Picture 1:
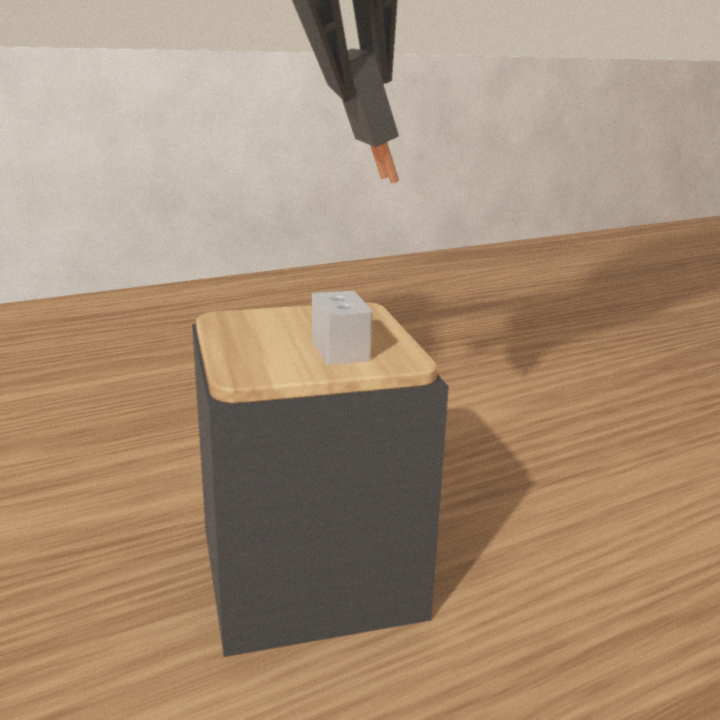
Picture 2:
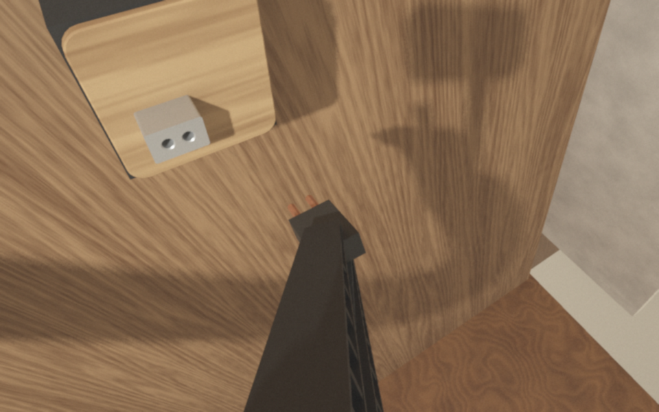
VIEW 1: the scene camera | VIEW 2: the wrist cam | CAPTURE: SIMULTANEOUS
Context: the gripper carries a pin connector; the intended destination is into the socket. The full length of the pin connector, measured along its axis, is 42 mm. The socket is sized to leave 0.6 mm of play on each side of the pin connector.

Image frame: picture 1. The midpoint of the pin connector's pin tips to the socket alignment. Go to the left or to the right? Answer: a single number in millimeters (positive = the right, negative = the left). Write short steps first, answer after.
Tip at (389, 179), socket at (341, 302)
Gap along the axis ≈ 31.5 mm
Pushed straight in, it lands at (386, 269)
Its miss has a component of 44.2 px to the right
Scale that way ≈ 3.01 px/mm
Offset = 44.2 / 3.01 = 14.7 mm
Final answer: -14.7

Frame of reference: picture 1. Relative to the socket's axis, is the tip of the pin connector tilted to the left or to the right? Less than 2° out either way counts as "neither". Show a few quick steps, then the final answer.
Tip at (389, 179)
30 mm back along its center line: (362, 93)
If it were straight, that would be at (393, 85)
The difference has a component of 31.0 px to the left
At about 3.1 px/mm, that's 31.0 / 3.1 = 10.0 mm
Its tail end leans asin(10.0 / 30) = 19° that way, so its tip points to the right
Final answer: Right

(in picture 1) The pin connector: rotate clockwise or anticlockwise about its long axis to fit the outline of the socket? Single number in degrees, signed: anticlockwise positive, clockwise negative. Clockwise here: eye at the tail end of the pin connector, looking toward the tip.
-7

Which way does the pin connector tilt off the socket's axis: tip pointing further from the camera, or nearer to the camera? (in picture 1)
Further

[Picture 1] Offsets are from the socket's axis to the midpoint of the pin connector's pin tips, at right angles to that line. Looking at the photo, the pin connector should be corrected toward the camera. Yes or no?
Yes

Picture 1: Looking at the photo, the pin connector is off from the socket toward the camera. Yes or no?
No
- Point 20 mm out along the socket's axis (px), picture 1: (342, 238)
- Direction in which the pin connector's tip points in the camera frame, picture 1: [0.31, 0.79, 0.52]
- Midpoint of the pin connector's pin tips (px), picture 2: (300, 202)
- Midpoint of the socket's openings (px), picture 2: (178, 140)
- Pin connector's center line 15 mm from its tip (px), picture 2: (312, 218)
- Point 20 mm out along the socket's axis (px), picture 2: (195, 173)
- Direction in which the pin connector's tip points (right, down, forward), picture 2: [-0.36, -0.41, 0.84]
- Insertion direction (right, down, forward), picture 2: [-0.49, -0.66, 0.57]
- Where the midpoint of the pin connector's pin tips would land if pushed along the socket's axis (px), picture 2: (268, 155)
